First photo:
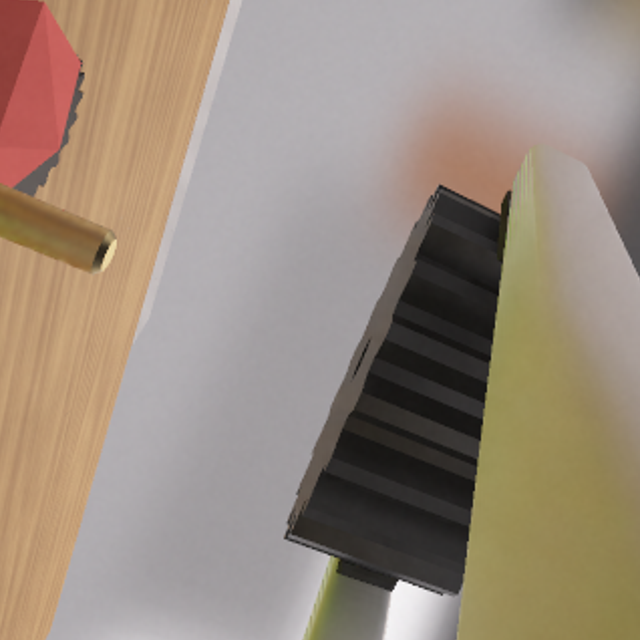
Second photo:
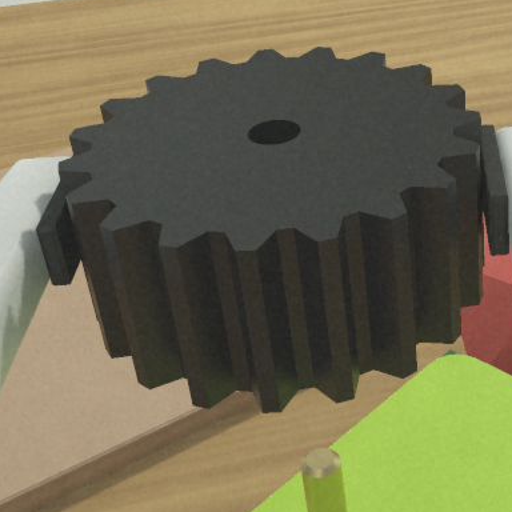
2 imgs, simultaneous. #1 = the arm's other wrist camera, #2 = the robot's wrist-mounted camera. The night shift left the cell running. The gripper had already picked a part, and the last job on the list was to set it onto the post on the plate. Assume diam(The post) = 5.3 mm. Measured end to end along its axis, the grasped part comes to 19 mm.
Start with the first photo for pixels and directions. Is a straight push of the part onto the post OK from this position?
Yes. It's lined up and straight, so push it straight on.
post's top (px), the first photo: (109, 255)
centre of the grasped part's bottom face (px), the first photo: (361, 358)
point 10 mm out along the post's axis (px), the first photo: (200, 293)
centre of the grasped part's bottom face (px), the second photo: (294, 279)
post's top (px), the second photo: (320, 458)
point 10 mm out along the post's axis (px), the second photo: (312, 400)
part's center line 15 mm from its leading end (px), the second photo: (279, 167)
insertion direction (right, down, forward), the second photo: [0.04, 0.86, 0.52]
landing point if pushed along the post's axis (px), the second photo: (319, 458)
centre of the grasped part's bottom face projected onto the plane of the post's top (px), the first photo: (109, 254)
